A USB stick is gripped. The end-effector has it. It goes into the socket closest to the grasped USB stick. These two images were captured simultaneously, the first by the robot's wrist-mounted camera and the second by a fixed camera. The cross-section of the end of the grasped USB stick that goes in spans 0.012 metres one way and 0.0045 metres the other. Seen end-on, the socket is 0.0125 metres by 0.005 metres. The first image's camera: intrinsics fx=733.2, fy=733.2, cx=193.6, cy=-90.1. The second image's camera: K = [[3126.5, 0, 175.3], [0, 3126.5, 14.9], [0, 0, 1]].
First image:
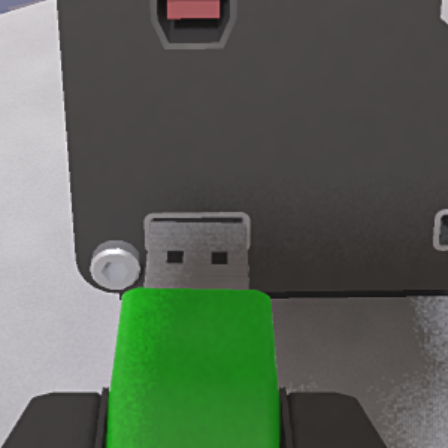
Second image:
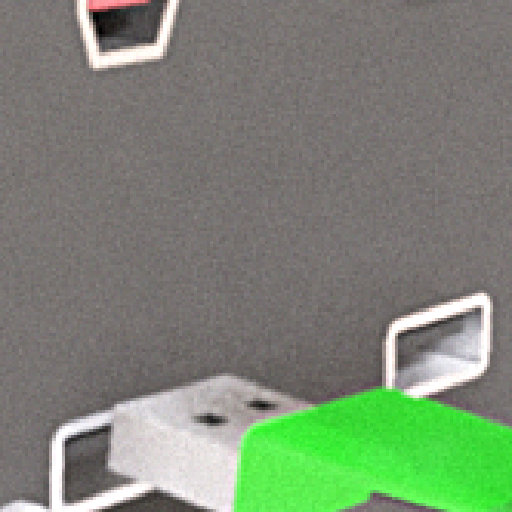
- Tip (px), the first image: (198, 234)
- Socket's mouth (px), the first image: (197, 233)
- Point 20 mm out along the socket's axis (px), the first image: (198, 364)
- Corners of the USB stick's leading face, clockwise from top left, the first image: (150, 220), (246, 221), (245, 249), (151, 247)
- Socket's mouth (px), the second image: (120, 453)
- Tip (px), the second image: (167, 420)
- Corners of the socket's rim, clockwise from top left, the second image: (60, 437), (178, 400), (177, 469), (59, 509)
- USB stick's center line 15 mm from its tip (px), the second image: (344, 486)
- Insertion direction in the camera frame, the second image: [-0.78, -0.11, 0.62]
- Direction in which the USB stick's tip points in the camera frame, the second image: [-0.76, -0.20, 0.62]
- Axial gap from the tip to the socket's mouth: 4.0 mm
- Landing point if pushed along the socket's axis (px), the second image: (122, 409)
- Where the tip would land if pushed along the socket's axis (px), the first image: (198, 213)
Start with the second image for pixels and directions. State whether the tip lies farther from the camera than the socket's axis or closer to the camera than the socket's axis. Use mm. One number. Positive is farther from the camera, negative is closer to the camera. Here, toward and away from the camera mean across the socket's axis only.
-1.0
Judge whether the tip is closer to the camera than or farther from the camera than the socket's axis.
Closer
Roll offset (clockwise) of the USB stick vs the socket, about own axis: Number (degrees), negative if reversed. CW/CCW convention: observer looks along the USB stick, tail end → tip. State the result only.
0.9
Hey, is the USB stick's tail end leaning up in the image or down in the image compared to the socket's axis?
Down
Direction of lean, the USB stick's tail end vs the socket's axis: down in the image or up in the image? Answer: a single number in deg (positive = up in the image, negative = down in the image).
-5.4
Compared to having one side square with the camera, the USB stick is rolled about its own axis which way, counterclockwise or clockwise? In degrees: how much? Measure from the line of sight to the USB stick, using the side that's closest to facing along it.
Counterclockwise, 23.4°
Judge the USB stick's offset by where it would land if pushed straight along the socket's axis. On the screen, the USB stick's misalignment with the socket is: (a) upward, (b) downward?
(a) upward
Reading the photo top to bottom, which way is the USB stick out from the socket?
Toward the top
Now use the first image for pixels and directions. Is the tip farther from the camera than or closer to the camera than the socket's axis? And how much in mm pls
Closer, 3.1 mm
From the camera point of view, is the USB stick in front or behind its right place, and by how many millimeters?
In front, 3.1 mm
